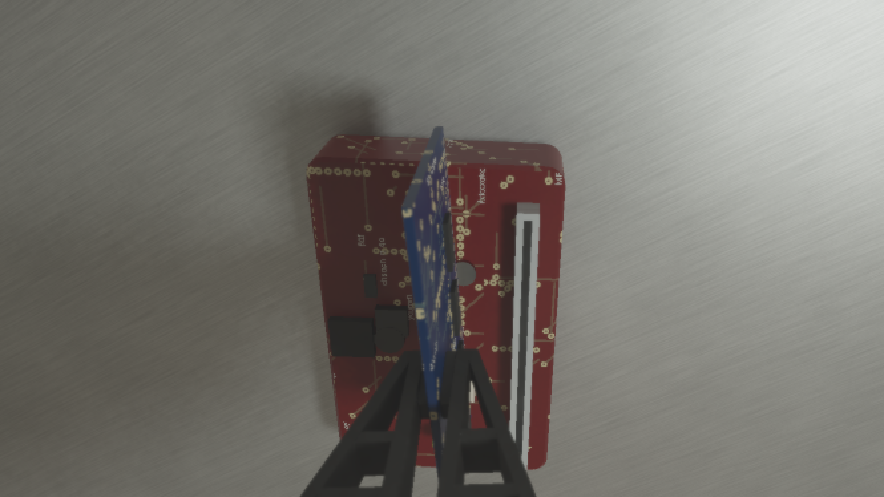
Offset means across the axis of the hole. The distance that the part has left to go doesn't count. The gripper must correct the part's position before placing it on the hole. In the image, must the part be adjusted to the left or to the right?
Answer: To the right
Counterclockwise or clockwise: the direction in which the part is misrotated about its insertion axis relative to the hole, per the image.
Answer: counterclockwise
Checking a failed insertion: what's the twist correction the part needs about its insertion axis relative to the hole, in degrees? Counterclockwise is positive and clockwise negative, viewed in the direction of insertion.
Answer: -4°
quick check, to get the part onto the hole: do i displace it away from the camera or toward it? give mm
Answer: away from the camera, 20.2 mm
